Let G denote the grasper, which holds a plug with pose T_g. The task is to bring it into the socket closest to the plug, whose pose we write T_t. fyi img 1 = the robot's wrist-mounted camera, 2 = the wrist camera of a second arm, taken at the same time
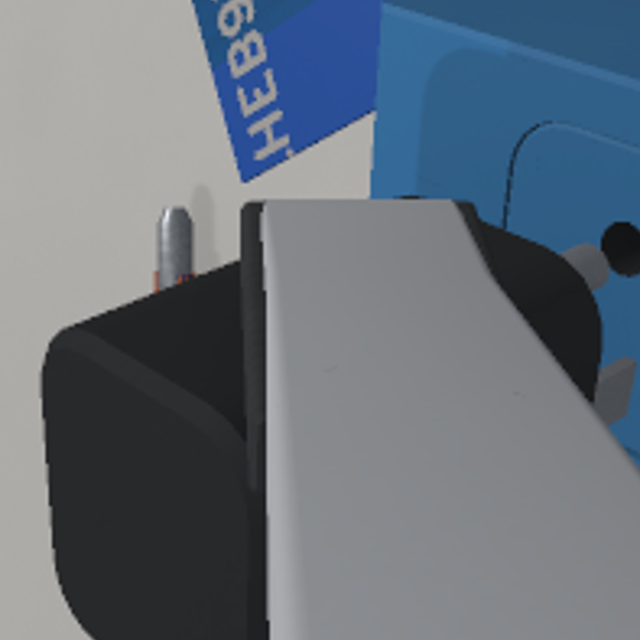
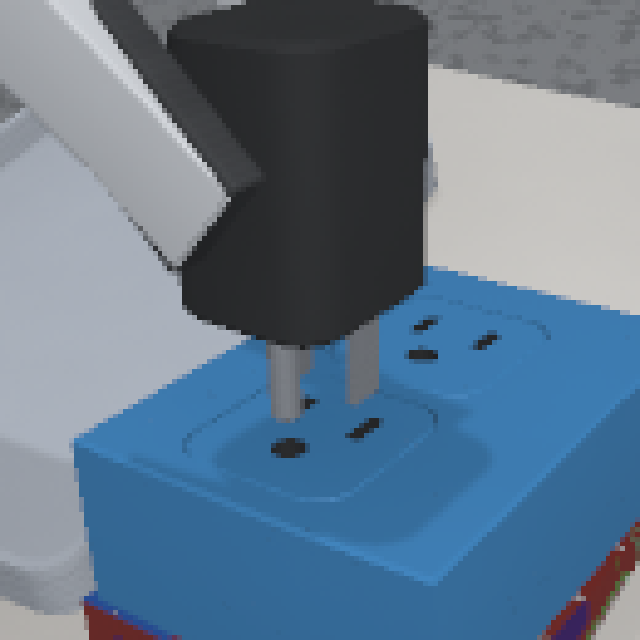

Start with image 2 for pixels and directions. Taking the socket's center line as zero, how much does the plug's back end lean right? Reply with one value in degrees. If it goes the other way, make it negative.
0.0
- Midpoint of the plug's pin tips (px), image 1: (583, 317)
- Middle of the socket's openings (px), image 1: (615, 300)
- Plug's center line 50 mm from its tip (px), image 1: (217, 506)
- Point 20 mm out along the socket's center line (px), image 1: (492, 364)
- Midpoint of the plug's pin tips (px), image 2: (310, 400)
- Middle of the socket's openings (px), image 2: (312, 431)
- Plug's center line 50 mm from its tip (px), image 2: (300, 74)
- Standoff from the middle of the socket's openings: 5.5 mm
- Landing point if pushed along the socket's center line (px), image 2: (312, 431)
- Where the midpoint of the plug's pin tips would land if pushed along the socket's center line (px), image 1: (615, 300)

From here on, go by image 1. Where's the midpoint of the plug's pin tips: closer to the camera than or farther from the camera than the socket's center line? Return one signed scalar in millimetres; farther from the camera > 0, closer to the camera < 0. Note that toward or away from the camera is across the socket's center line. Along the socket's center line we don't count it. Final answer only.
0.0
